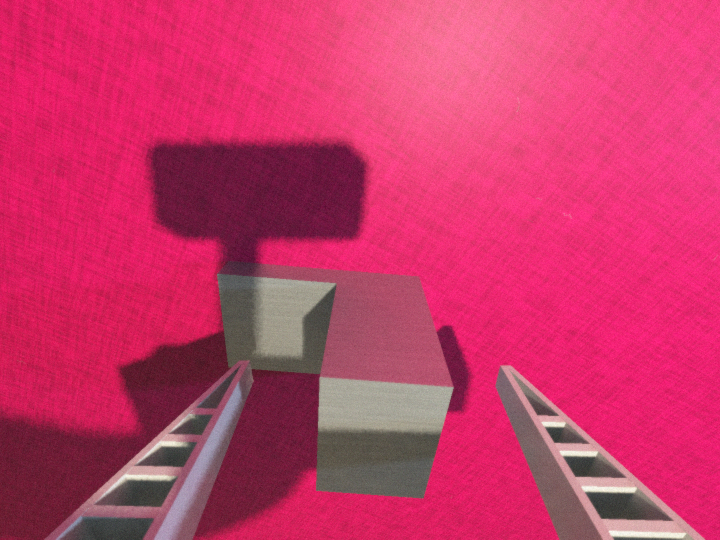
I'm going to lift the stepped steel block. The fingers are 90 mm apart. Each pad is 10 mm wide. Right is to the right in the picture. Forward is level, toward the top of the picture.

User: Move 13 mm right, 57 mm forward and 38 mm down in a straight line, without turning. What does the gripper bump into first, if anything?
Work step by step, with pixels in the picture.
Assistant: Path of the gripper's tip: (373, 373) to (407, 195)
Height above the table: 46 mm to 8 mm
Nothing is in the way.
Answer: Nothing
